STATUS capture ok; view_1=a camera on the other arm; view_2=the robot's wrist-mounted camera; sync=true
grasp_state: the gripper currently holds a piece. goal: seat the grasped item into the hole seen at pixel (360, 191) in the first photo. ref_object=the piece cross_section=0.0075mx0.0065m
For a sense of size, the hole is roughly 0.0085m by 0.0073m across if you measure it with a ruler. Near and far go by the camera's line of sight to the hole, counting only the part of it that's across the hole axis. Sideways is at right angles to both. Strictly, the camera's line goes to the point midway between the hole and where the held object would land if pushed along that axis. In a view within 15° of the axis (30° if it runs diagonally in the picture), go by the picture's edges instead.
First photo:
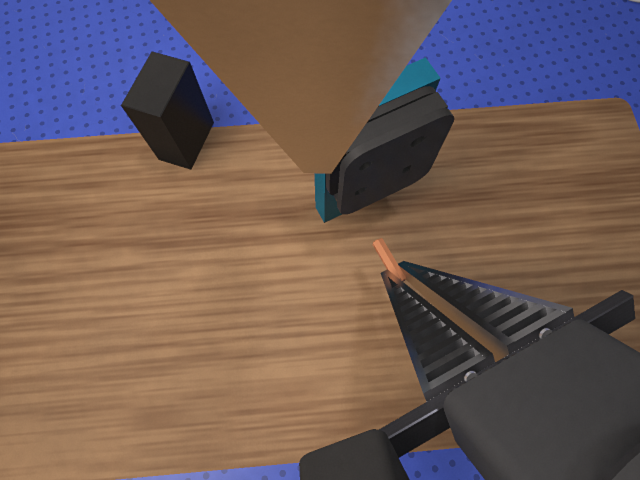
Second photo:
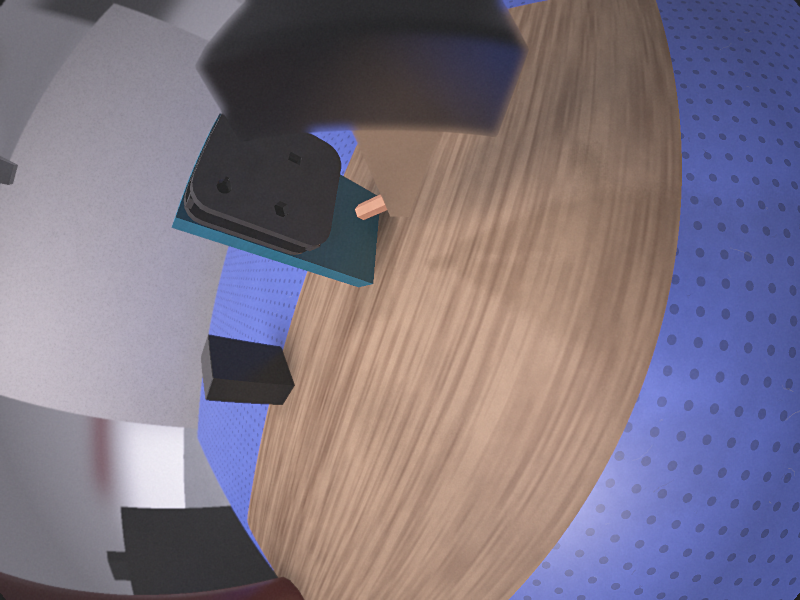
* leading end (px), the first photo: (376, 240)
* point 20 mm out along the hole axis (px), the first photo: (377, 220)
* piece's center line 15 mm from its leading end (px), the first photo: (389, 261)
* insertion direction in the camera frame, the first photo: [-0.46, -0.84, 0.29]
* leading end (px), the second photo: (360, 212)
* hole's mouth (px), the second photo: (281, 209)
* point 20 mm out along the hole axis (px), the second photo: (304, 192)
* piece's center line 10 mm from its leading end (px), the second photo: (375, 205)
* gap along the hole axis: 23.2 mm
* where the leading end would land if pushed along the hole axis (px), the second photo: (330, 227)
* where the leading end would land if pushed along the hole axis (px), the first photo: (358, 209)
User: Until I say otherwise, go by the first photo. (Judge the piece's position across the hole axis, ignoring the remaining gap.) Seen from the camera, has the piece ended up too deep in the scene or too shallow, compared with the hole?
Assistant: Too deep
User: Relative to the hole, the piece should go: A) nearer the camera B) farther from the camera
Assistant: A
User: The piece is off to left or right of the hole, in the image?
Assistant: Left
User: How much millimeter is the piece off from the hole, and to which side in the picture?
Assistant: 6.6 mm to the left
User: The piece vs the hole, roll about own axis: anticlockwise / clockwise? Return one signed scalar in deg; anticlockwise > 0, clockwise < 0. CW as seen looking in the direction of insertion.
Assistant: 1
